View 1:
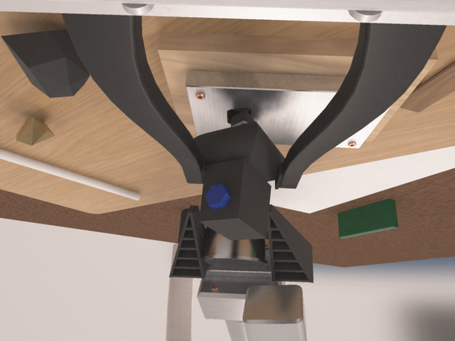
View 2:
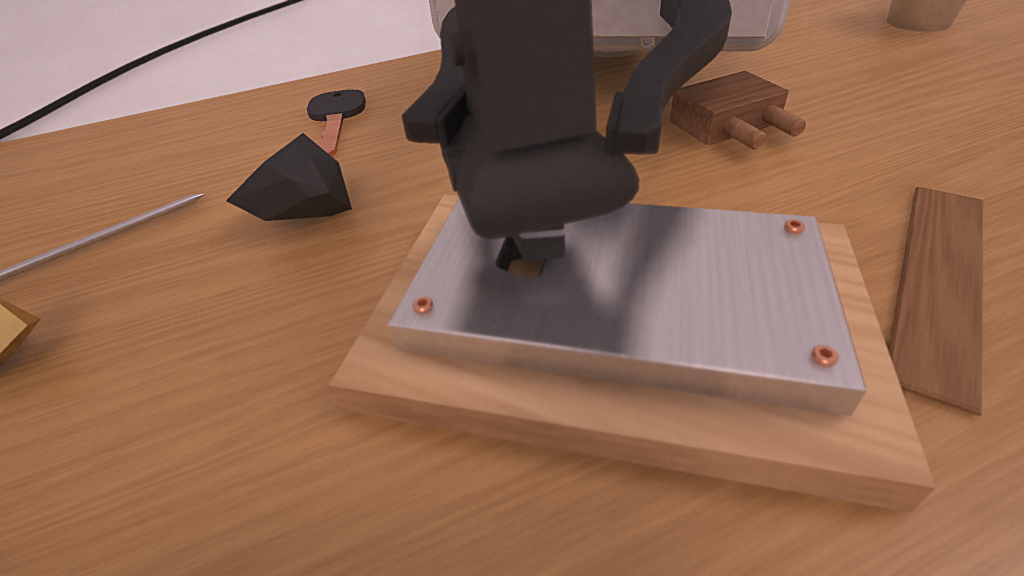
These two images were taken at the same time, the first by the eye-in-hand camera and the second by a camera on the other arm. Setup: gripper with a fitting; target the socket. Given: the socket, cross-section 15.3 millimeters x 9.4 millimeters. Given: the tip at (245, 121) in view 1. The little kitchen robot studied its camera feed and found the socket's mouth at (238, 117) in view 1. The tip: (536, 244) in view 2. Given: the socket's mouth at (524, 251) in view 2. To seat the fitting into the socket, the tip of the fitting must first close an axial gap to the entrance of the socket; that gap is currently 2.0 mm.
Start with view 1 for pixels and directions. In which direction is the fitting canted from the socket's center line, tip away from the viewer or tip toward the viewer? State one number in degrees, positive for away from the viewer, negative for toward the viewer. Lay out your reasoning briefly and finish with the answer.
Tip at (245, 121)
50 mm back along its center line: (234, 228)
If it were straight, that would be at (239, 232)
The difference has a component of 2.6 px toward the viewer
At about 0.56 px/mm, that's 2.6 / 0.56 = 4.6 mm
Its tail end leans asin(4.6 / 50) = 5° that way, so its tip points away from the viewer
=> 5
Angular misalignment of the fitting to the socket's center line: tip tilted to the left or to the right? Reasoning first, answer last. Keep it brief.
Tip at (245, 121)
50 mm back along its center line: (234, 228)
If it were straight, that would be at (239, 232)
The difference has a component of 5.9 px to the left
At about 2.6 px/mm, that's 5.9 / 2.6 = 2.3 mm
Its tail end leans asin(2.3 / 50) = 3° that way, so its tip points to the right
=> right
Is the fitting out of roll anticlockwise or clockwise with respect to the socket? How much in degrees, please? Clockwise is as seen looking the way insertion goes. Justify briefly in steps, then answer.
Across its tip, its midline runs from (237, 123) to (253, 119)
Matched to the socket, that would run from (236, 120) to (254, 122)
So it's rolled about 29° anticlockwise
=> 29 degrees anticlockwise
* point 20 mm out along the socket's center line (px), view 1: (236, 158)
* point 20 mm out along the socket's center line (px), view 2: (517, 170)
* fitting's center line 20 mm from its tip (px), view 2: (529, 156)
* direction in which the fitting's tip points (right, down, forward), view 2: [0.09, 0.80, 0.60]
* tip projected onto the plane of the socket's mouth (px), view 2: (537, 251)
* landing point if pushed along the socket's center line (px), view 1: (245, 117)
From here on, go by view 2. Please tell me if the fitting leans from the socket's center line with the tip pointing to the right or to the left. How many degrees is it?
1 degree right
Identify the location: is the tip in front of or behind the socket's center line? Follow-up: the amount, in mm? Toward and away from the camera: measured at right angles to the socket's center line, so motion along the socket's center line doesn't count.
0.4 mm in front
